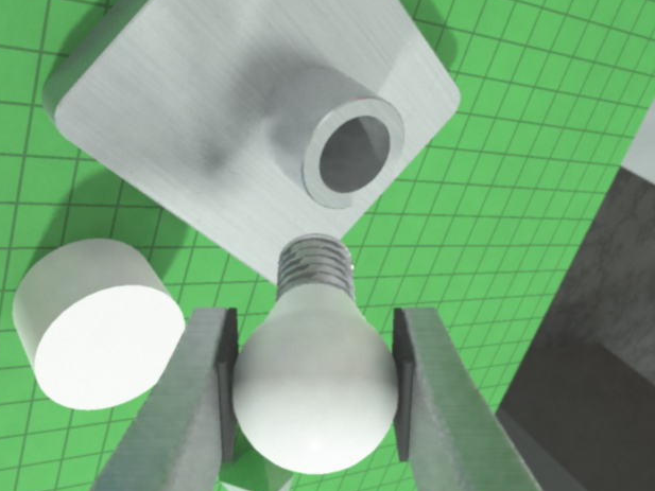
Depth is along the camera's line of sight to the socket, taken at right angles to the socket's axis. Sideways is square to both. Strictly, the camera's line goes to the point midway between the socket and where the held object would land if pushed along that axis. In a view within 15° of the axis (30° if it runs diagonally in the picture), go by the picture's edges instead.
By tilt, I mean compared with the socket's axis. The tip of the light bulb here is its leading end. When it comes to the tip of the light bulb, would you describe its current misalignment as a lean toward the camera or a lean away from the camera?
Away

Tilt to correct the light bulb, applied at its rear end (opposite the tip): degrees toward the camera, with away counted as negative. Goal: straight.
-18°

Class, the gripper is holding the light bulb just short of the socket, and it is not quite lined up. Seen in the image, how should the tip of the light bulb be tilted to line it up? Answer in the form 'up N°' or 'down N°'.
down 26°

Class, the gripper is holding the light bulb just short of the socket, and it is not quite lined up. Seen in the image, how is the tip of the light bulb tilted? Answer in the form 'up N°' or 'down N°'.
up 26°

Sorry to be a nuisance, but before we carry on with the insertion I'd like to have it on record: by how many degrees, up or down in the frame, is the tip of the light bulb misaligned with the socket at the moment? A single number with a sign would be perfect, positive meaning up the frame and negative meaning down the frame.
+26°

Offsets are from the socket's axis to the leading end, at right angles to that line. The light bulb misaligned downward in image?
Yes

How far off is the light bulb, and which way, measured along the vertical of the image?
23.3 mm toward the bottom
